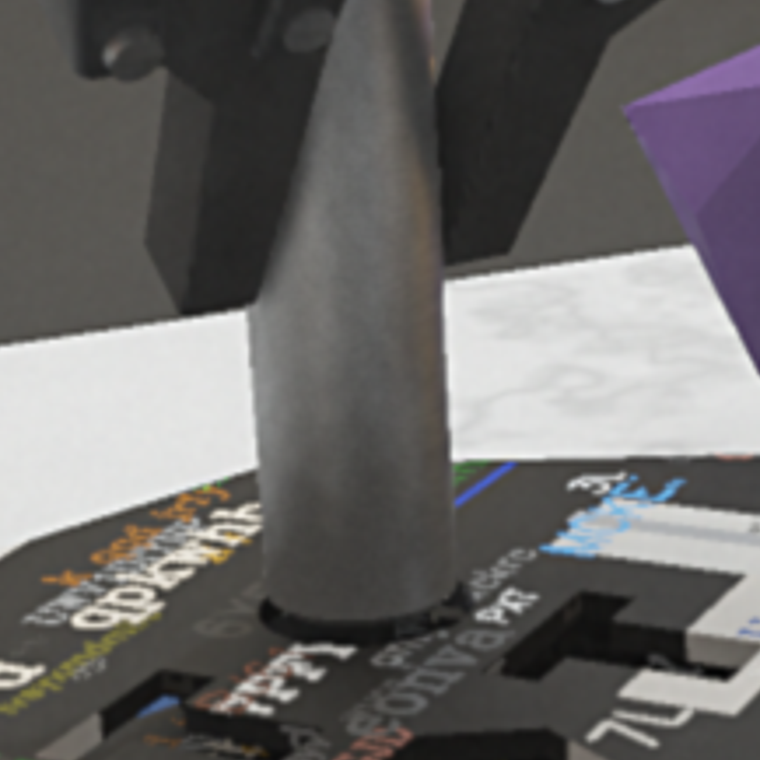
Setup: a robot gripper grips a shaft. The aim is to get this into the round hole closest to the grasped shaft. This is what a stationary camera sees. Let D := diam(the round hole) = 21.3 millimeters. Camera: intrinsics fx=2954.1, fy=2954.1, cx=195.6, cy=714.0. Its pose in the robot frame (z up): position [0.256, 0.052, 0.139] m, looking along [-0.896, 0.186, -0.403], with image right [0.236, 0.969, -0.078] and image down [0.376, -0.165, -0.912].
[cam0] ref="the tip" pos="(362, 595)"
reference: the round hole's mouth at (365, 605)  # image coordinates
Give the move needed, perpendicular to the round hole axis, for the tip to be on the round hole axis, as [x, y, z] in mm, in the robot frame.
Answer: [-0.1, 0.3, 0.0]
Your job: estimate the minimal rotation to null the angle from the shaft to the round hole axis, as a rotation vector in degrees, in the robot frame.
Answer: [0, 0, 0]
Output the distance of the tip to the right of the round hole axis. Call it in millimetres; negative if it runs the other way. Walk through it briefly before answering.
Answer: Tip at (362, 595), round hole at (365, 605)
Gap along the axis ≈ 1.1 mm
Pushed straight in, it lands at (363, 605)
Its miss has a component of 2.5 px left
Scale that way ≈ 10.24 px/mm
Offset = 2.5 / 10.24 = 0.2 mm
=> -0.2
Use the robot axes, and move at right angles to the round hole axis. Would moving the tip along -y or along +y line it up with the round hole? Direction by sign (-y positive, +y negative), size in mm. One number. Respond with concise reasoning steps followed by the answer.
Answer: Move right ≈ 0.2 mm, along [0.27, 0.96, 0.00]
Move to the far side ≈ 0.1 mm, along [-0.96, 0.27, 0.00]
y: 0.2 × 0.96 + 0.1 × 0.27 = 0.2 mm
=> -0.2
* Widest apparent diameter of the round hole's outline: 217 px
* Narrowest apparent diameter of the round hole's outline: 81 px
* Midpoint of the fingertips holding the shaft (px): (329, 246)
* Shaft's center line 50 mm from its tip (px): (331, 84)
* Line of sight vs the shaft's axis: 68°
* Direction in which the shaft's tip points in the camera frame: [0.08, 0.91, 0.40]
